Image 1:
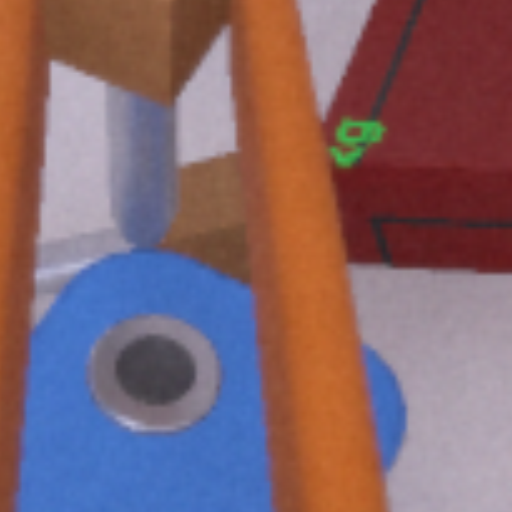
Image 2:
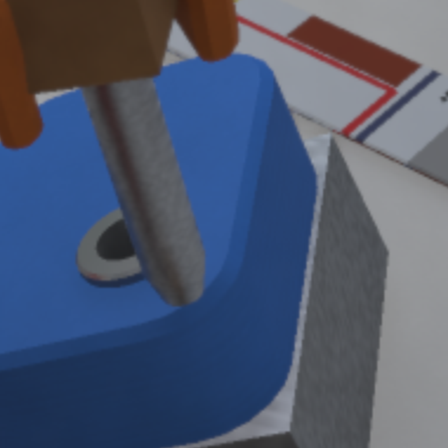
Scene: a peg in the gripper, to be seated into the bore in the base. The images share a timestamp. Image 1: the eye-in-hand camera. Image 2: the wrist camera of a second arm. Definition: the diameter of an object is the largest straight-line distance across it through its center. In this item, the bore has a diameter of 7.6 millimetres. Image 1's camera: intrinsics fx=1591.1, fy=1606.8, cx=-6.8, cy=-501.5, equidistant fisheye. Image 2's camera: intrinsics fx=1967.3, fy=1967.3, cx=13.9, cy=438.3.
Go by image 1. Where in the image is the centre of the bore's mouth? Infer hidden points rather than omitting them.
(155, 369)
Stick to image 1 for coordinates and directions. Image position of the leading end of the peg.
(143, 231)
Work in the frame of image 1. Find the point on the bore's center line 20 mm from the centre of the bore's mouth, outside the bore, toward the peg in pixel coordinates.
(184, 265)
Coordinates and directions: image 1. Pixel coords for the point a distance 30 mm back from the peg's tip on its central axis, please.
(140, 29)
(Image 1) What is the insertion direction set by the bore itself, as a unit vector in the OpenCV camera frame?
[-0.04, 0.84, 0.54]
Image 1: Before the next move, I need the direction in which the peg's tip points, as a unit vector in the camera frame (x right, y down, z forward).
[0.07, 0.87, 0.48]
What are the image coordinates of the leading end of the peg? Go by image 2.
(182, 292)
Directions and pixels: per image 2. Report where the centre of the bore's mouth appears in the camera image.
(128, 236)
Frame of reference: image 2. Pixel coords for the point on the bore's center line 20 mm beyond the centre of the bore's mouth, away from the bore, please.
(51, 86)
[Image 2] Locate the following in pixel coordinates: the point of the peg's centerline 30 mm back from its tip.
(102, 39)
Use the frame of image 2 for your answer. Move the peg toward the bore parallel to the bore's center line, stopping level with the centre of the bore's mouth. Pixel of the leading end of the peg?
(186, 298)
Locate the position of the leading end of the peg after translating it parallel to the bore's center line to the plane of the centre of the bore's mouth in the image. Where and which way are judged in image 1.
(142, 235)
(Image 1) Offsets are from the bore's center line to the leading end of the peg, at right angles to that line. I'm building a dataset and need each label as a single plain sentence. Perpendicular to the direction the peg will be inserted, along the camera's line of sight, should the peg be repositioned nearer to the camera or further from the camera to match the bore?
It should be repositioned nearer to the camera.
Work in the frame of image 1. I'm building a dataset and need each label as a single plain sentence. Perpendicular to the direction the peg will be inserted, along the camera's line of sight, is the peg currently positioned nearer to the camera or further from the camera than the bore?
It is positioned further from the camera.
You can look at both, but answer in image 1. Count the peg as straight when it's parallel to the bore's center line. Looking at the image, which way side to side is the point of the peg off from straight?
Right
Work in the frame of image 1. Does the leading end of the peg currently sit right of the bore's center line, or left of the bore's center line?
left
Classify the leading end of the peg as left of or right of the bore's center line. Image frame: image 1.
left
